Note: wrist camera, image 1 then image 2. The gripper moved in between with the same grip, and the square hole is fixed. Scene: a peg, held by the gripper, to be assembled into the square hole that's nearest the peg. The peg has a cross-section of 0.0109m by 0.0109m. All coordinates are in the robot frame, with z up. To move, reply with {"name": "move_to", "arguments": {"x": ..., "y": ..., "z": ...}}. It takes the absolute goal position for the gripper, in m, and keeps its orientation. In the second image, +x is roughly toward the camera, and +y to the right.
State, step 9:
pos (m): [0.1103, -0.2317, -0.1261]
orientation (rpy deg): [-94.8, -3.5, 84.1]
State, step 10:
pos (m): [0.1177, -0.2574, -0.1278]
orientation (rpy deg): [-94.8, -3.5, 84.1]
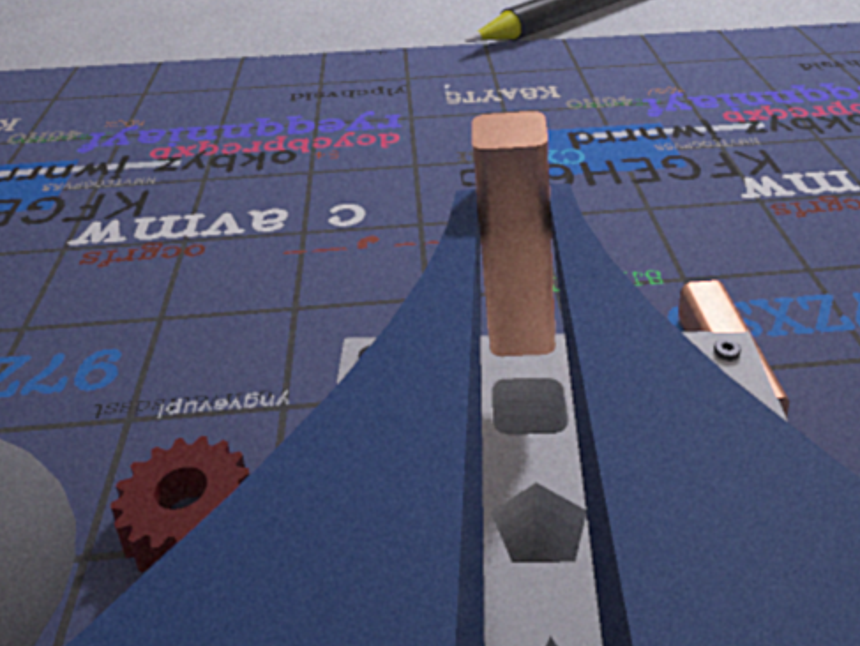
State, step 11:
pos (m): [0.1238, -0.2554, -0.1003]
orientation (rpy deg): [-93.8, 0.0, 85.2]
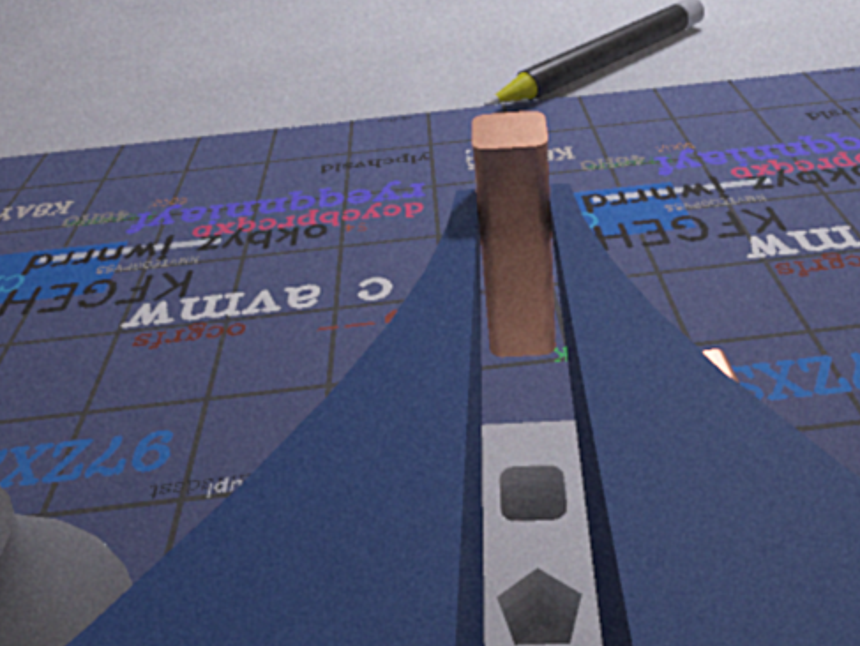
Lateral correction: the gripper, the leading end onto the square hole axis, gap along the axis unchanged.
{"name": "move_to", "arguments": {"x": 0.1234, "y": -0.2554, "z": -0.1003}}
